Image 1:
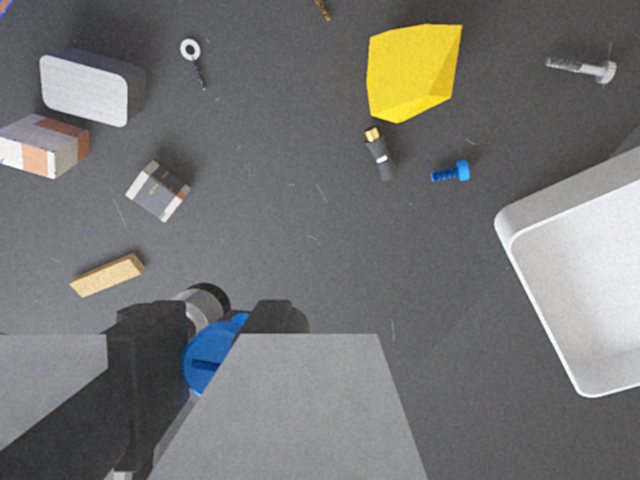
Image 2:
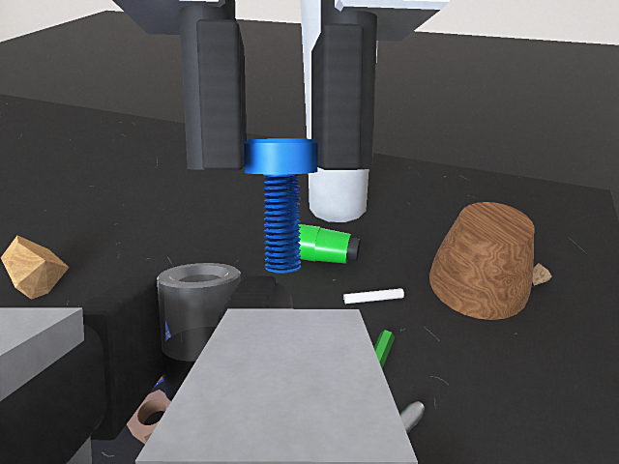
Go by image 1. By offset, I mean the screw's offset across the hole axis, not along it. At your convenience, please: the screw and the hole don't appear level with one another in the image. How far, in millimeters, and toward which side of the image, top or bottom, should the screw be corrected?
Toward the bottom, 1.6 mm
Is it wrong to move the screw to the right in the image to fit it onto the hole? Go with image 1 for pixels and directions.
Yes
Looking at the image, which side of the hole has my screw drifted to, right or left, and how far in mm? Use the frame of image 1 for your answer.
Right, 17.7 mm
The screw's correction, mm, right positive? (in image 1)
-17.7 mm
